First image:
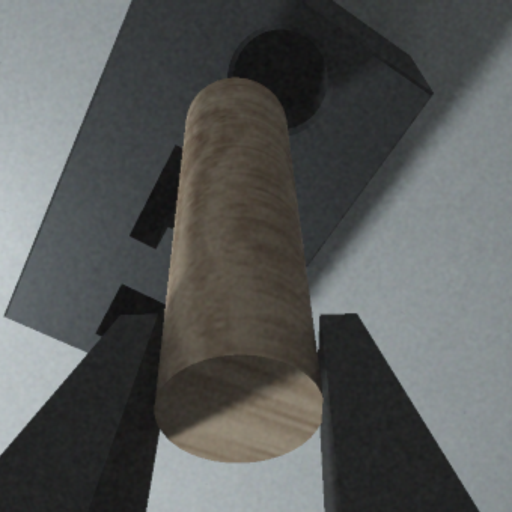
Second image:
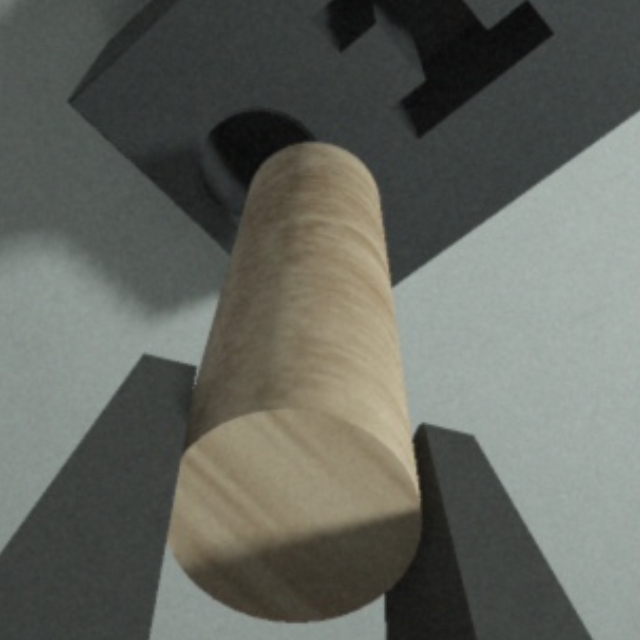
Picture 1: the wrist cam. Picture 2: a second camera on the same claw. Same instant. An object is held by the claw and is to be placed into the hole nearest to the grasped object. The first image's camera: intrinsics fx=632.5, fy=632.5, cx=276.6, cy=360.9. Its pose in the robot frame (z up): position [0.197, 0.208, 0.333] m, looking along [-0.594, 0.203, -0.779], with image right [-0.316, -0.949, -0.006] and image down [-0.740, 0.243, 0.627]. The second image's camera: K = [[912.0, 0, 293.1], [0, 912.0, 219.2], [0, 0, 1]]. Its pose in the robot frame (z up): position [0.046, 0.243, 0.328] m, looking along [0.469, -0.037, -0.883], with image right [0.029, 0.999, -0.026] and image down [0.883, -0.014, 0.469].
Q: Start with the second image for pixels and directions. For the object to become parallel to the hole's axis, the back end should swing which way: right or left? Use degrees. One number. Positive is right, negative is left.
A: 2
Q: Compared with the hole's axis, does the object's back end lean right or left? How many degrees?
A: left, 2 degrees
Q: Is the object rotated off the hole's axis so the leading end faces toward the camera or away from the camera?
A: away
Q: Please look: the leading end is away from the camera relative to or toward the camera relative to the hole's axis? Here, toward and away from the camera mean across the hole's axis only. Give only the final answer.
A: toward
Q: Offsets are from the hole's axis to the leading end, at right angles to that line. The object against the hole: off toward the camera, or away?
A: toward the camera
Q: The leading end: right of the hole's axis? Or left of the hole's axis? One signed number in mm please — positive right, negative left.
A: 14
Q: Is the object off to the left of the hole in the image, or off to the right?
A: It's off to the right.
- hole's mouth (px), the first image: [280, 83]
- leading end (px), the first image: [236, 128]
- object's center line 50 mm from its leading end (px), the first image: [237, 225]
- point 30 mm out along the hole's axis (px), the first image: [280, 113]
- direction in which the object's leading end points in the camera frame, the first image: [-0.05, -0.72, 0.69]
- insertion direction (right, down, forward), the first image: [0.01, -0.63, 0.78]
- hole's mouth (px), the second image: [257, 170]
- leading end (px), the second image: [313, 205]
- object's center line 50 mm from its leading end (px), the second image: [306, 301]
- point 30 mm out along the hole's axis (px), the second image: [249, 227]
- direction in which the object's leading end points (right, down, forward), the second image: [0.04, -0.35, 0.94]
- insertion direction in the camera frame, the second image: [0.03, -0.47, 0.88]
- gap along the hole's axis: 24 mm
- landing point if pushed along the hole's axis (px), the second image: [314, 162]
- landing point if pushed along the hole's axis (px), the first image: [240, 103]
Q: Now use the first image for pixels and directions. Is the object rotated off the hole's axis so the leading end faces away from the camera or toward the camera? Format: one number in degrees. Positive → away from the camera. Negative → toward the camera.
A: -7
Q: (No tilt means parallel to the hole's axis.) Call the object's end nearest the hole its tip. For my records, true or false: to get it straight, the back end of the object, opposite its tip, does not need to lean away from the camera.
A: True
